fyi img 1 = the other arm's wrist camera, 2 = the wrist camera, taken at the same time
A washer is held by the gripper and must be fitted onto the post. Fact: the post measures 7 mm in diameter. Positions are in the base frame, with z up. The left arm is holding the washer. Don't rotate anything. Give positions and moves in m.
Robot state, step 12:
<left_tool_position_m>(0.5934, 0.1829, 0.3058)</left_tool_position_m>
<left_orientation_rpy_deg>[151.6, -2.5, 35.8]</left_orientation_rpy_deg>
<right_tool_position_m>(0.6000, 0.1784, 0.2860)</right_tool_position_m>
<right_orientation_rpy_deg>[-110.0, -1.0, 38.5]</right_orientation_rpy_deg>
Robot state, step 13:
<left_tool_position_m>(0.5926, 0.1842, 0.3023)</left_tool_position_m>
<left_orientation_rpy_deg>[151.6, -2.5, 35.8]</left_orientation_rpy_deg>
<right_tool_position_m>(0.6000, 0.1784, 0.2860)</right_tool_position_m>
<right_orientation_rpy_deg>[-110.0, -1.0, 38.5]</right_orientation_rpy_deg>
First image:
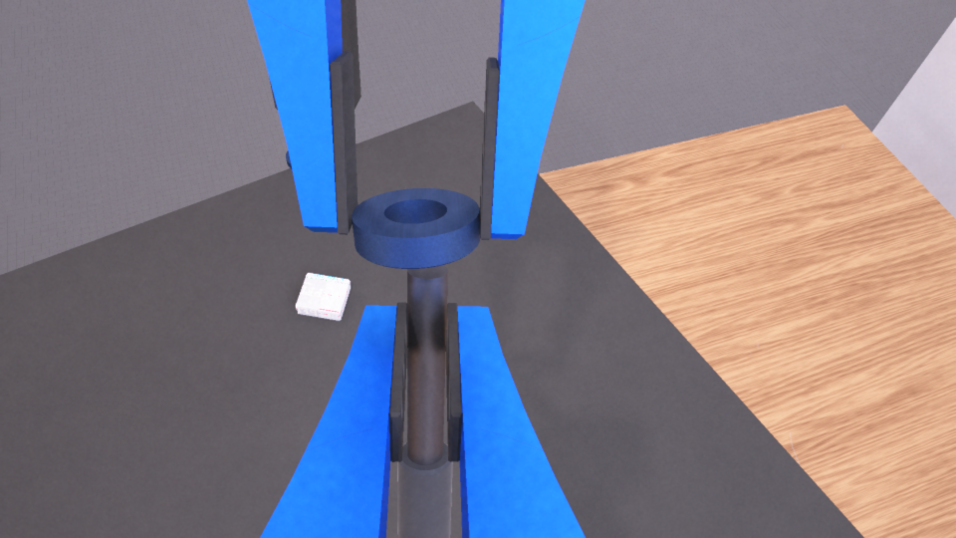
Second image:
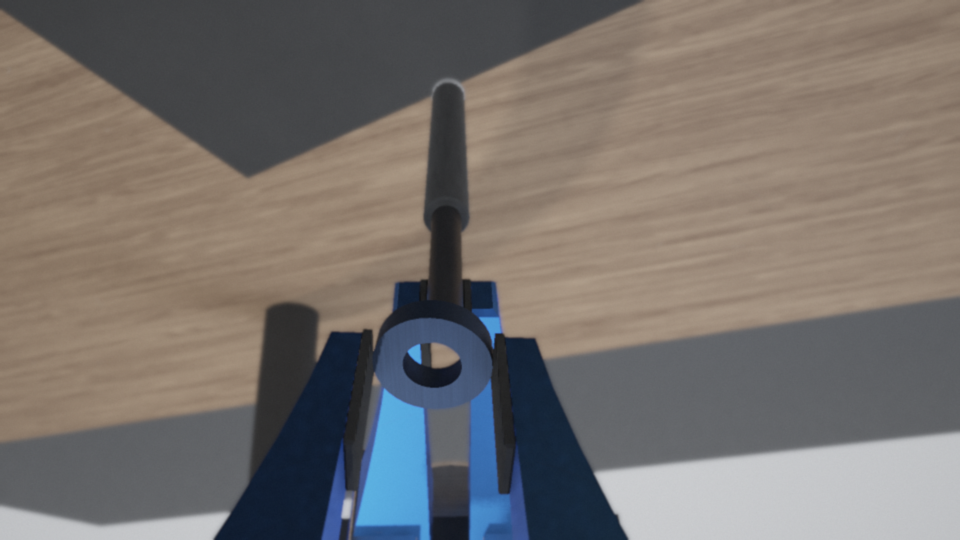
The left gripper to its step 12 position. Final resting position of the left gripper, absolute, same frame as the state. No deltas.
(0.5934, 0.1829, 0.3058)

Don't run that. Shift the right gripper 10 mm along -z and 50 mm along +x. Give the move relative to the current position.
(0.0500, 0.0000, -0.0100)
